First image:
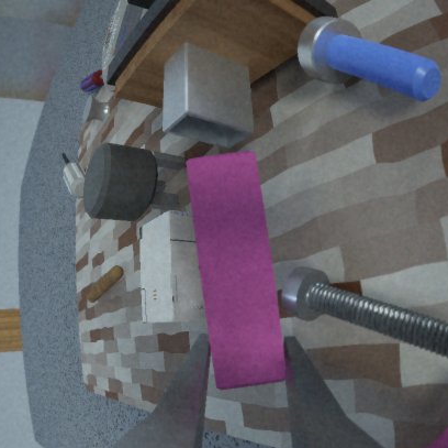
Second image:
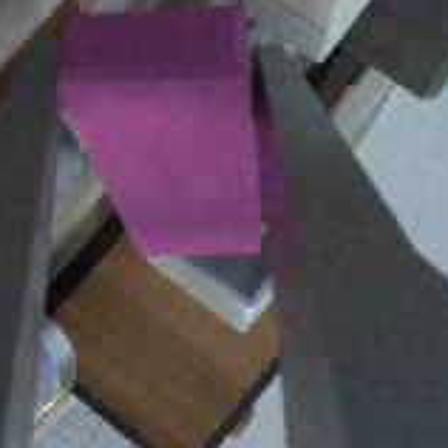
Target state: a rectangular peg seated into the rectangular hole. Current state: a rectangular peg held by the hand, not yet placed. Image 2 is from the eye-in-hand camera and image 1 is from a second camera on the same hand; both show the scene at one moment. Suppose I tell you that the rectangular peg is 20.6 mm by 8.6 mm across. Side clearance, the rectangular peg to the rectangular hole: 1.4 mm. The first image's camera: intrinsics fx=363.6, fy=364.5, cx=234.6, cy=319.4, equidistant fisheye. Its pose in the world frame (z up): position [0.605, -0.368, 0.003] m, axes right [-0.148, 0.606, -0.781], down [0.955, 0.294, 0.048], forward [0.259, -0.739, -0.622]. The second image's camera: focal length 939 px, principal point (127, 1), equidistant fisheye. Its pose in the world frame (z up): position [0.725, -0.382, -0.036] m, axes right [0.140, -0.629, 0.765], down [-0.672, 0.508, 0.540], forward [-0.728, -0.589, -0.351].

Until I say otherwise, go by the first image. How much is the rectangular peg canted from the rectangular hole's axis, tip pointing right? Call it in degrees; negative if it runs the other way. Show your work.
Tip at (220, 158)
50 mm back along its center line: (243, 319)
If it were straight, that would be at (228, 321)
The difference has a component of 14.8 px right
At about 3.44 px/mm, that's 14.8 / 3.44 = 4.3 mm
Its back end leans asin(4.3 / 50) = 5° that way, so its tip points left
Final answer: -5

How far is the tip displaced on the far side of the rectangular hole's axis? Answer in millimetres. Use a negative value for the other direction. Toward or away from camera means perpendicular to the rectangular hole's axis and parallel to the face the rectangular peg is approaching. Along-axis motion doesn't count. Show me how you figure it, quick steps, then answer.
The first image: tip at (220, 158), rectangular hole at (209, 131)
The second image: tip at (200, 232), rectangular hole at (218, 237)
Let g be the gap along the axis, d the offset away from the first image's camera, and s the offset to the right in the first image
s ≈ 3.2 mm
In the first image it looks 8.4 mm out along the axis: 0.87 g + 0.48 d - 0.01 s = 8.4
In the second image it looks 0.5 mm out along the axis: 0.24 g + 0.97 d - 0.07 s = 0.5
Solving: g = 10.7 mm, d = -1.9 mm
Final answer: -1.9

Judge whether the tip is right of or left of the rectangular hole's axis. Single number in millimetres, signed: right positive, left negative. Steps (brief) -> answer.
Tip at (220, 158), rectangular hole at (209, 131)
Gap along the axis ≈ 10.7 mm
Pushed straight in, it lands at (219, 128)
Its miss has a component of 10.1 px right
Scale that way ≈ 3.15 px/mm
Offset = 10.1 / 3.15 = 3.2 mm
Final answer: 3.2

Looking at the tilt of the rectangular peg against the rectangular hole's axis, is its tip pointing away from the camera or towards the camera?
towards

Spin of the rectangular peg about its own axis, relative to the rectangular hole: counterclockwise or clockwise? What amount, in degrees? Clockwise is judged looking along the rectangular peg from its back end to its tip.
counterclockwise, 39 degrees
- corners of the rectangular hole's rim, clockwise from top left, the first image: (168, 131), (187, 114), (248, 134), (227, 146)
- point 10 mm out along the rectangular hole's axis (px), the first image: (210, 159)
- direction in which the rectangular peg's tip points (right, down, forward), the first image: [-0.14, -0.99, -0.06]
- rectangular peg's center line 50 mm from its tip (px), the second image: (169, 114)
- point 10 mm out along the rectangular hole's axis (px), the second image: (219, 223)
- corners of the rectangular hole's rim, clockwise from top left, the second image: (187, 176), (288, 251), (250, 300), (148, 223)
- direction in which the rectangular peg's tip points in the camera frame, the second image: [0.15, 0.52, 0.84]
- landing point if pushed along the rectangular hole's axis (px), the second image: (200, 247)
